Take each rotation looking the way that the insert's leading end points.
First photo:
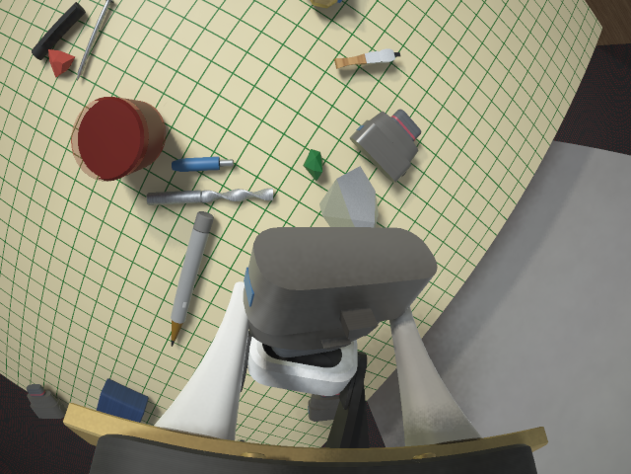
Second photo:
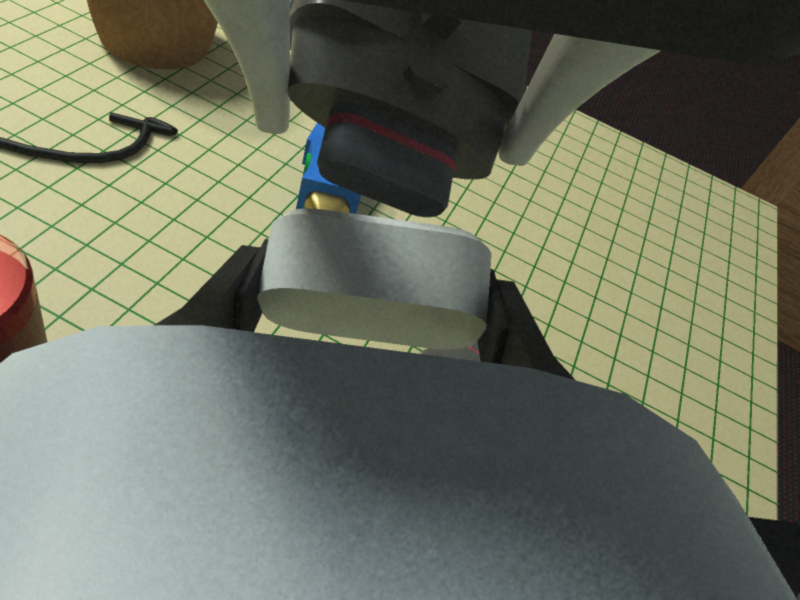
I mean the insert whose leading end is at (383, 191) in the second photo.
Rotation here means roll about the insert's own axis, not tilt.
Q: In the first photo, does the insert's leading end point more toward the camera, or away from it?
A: away

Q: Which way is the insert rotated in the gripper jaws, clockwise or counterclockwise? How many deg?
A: 18 deg counterclockwise
